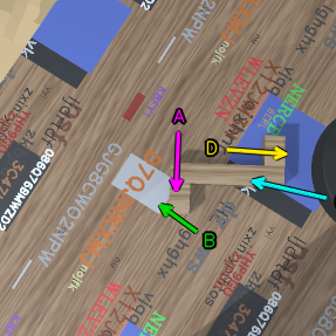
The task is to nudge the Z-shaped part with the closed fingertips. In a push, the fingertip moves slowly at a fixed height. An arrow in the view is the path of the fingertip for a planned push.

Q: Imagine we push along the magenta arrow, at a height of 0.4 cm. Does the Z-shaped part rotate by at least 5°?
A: Yes.

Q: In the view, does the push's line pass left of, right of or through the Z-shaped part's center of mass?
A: Left of it

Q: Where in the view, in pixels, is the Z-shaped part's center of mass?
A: (226, 175)

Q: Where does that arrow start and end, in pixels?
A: From (178, 132) to (176, 189)
